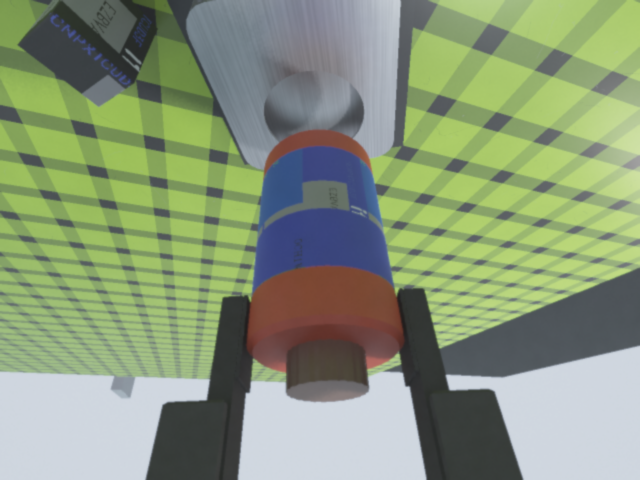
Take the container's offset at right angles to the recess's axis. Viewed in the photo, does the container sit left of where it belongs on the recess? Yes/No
No
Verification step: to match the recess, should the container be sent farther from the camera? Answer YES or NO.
NO
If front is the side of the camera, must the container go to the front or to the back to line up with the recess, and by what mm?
To the front, 5.7 mm.
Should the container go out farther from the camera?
No
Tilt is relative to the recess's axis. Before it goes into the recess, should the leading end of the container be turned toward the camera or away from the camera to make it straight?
toward
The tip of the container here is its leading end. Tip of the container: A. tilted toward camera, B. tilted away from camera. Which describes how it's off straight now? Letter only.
B
